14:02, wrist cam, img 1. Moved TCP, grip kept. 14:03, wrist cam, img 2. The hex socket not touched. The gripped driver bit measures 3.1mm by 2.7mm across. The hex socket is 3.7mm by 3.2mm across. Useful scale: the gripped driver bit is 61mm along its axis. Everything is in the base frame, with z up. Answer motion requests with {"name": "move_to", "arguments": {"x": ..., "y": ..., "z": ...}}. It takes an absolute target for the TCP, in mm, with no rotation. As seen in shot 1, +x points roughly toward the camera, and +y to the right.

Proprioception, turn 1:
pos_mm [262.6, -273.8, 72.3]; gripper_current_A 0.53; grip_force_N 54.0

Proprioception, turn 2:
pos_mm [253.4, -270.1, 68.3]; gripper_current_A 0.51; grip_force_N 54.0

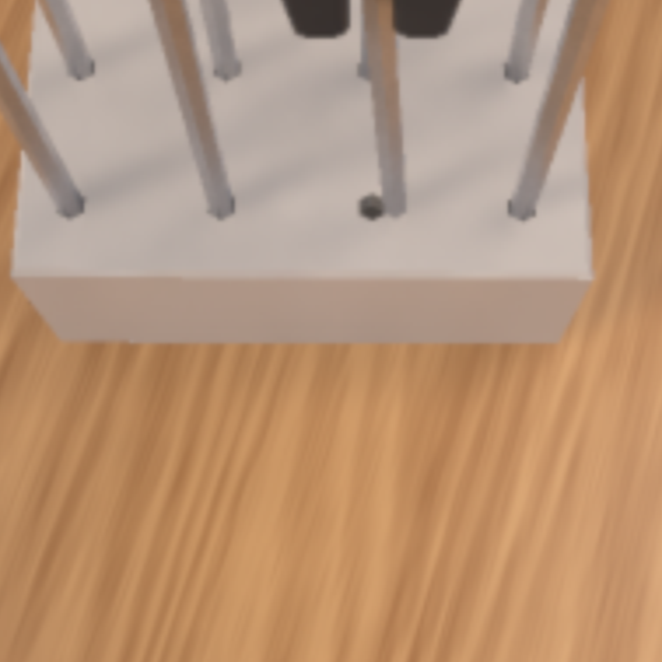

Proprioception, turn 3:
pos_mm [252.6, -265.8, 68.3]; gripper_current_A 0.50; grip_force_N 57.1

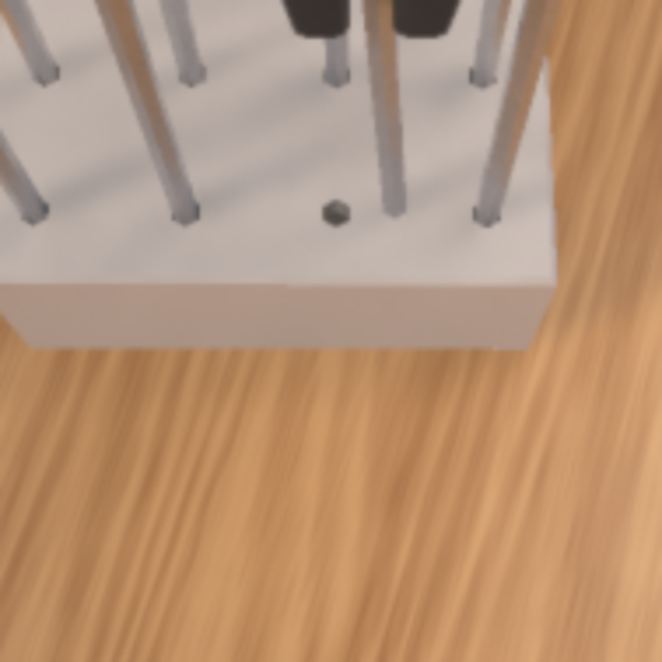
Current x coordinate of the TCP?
252.6
